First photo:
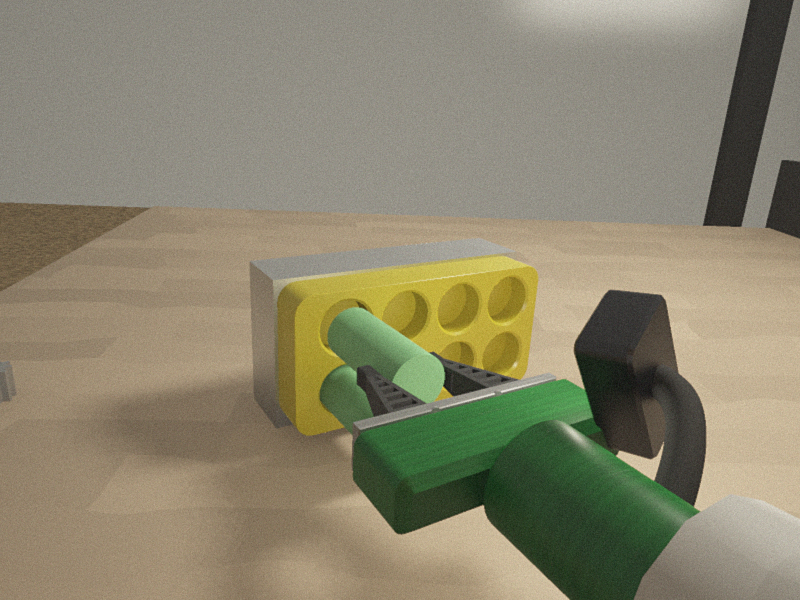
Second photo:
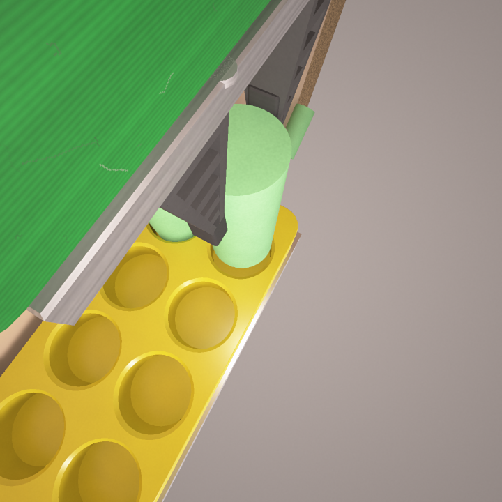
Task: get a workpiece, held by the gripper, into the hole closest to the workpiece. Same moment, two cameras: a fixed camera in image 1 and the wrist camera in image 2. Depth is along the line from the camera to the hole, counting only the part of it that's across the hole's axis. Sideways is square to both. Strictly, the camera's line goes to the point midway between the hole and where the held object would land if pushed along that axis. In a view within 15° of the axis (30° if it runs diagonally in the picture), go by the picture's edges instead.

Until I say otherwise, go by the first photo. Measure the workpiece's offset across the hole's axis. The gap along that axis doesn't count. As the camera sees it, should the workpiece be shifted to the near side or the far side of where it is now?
the far side
